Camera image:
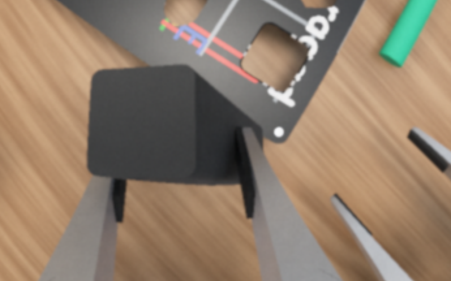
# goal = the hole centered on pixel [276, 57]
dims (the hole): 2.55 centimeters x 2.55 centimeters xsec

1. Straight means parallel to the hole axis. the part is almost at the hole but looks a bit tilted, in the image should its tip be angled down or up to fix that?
its tip should be angled up.
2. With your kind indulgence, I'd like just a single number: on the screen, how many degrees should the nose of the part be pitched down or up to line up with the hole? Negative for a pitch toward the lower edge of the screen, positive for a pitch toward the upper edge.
+11°
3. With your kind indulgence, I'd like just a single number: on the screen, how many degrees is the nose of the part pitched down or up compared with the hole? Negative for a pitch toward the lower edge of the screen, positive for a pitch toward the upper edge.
-11°
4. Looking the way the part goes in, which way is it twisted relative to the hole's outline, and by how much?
Counterclockwise, 35°
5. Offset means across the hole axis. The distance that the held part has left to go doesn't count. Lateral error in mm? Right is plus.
-24.5 mm
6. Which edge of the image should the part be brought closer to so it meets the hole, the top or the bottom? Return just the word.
top
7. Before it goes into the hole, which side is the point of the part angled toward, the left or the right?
It's angled toward the right.
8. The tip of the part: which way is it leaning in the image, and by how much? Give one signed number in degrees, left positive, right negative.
-18°
